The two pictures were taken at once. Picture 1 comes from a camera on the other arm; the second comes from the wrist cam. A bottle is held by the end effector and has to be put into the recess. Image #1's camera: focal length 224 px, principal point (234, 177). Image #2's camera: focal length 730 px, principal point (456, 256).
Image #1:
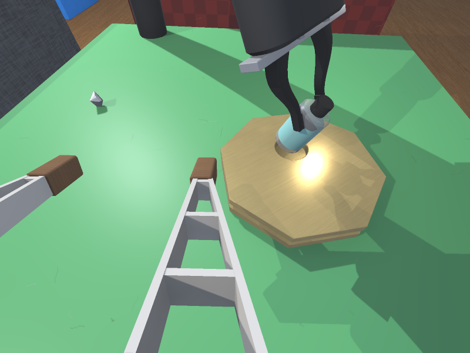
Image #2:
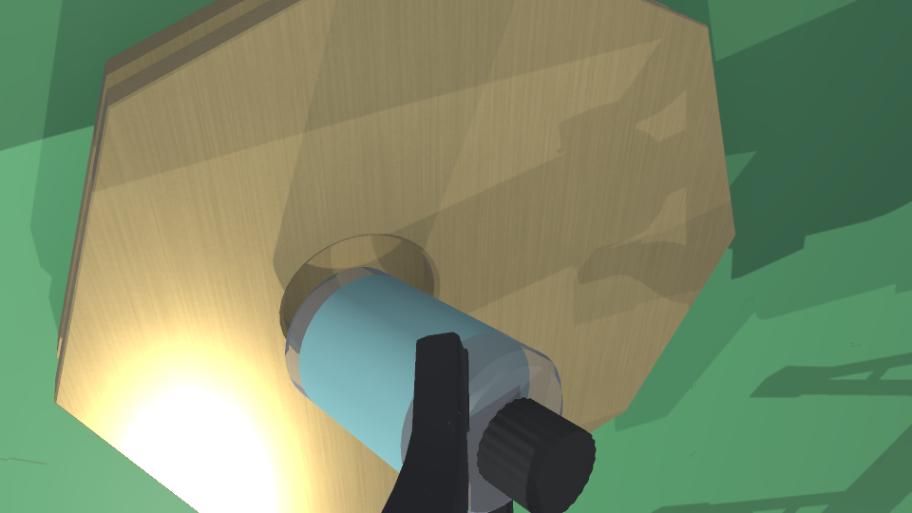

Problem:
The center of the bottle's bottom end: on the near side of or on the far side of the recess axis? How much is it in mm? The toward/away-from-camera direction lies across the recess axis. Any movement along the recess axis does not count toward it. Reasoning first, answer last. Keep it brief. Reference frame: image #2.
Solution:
Image #2: leading end at (344, 332), recess at (363, 304)
Image #1: leading end at (287, 141), recess at (291, 147)
Let g be the gap along the axis, d the offset away from image #2's camera, and s the offset to the right in image #2
s ≈ -6.1 mm
In image #2 it looks 3.8 mm out along the axis: 0.66 g + 0.76 d + 0.02 s = 3.8
In image #1 it looks 5.2 mm out along the axis: 0.73 g - 0.63 d - 0.28 s = 5.2
Solving: g = 5.3 mm, d = 0.6 mm
=> 0.6 mm to the far side
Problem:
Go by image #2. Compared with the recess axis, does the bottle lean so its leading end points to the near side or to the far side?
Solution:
far side
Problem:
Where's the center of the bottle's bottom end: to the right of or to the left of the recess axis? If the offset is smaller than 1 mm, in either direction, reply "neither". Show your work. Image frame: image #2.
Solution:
Leading end at (344, 332), recess at (363, 304)
Gap along the axis ≈ 5.2 mm
Pushed straight in, it lands at (338, 317)
Its miss has a component of 28.0 px left
Scale that way ≈ 4.6 px/mm
Offset = 28.0 / 4.6 = 6.1 mm
=> left
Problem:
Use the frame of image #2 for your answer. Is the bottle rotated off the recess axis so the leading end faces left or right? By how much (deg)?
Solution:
22° left
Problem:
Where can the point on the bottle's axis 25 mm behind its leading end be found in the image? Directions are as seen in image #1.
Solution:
(300, 127)
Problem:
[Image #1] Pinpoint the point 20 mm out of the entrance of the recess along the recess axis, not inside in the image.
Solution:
(295, 133)
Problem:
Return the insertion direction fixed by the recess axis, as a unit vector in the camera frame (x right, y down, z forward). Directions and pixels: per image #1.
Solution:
[0.00, 0.61, 0.80]
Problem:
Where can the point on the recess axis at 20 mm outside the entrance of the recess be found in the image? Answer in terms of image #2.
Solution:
(390, 363)
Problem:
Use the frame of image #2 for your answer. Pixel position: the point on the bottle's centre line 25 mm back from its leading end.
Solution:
(417, 379)
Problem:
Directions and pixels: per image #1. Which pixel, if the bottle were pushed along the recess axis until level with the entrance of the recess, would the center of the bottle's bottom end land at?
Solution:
(286, 145)
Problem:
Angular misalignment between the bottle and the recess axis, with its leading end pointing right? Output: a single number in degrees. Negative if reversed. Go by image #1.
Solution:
-22
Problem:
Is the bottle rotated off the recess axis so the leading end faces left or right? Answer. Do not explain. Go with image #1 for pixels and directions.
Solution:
left
